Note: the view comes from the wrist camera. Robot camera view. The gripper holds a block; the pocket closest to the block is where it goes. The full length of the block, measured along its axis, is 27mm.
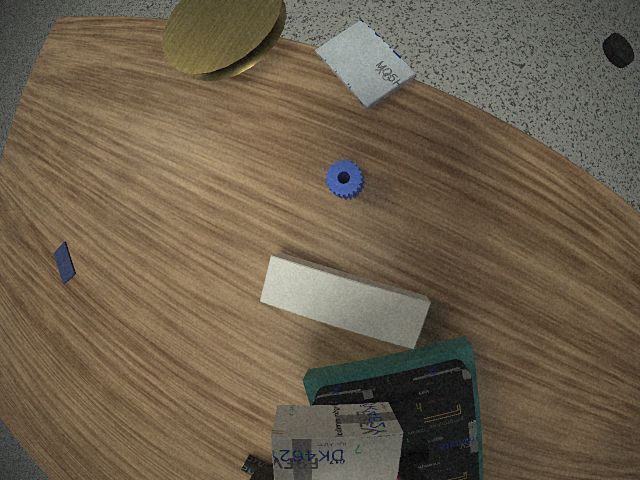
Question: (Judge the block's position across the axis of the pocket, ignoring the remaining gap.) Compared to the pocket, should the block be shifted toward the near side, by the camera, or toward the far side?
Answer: Toward the far side, 9.0 mm.
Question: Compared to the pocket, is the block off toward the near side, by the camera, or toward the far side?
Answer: Toward the near side, 9.0 mm.
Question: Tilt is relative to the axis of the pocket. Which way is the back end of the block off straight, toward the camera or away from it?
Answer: Toward the camera, by 4°.
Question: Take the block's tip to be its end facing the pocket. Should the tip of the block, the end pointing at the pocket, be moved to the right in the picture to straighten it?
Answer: Yes
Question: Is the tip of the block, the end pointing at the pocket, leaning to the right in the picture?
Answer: No
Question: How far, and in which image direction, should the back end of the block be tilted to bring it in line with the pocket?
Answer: 12° to the left
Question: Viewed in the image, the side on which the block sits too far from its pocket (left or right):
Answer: Left
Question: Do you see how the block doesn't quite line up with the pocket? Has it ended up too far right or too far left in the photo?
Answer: It's ended up too far left.
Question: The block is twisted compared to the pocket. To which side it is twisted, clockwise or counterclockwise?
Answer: Clockwise
